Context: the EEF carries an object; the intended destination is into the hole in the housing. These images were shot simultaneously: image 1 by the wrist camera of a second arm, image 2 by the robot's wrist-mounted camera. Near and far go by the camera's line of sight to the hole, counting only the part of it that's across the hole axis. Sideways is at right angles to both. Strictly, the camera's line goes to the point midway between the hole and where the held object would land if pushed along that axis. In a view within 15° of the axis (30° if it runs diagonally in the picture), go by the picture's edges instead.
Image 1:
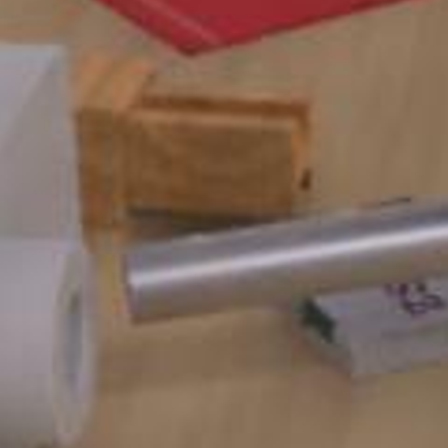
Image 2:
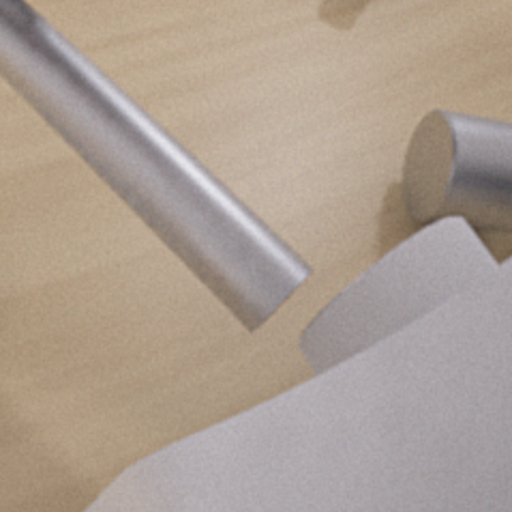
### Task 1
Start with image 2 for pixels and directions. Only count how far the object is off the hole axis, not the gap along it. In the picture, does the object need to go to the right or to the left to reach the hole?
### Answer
It needs to go to the right.
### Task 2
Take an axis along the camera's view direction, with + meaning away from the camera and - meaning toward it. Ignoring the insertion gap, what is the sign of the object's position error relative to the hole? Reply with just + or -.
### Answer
-
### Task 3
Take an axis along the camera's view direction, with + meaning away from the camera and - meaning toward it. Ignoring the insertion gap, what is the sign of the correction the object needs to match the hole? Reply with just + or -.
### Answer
+
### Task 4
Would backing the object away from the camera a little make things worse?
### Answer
No
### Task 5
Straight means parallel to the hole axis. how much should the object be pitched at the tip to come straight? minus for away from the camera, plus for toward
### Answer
+14°
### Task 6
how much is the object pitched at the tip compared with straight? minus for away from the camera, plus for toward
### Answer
-14°
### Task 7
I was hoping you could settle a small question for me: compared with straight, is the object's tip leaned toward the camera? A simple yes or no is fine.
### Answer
No
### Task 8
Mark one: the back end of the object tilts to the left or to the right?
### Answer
left
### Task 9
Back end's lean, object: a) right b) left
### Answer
b
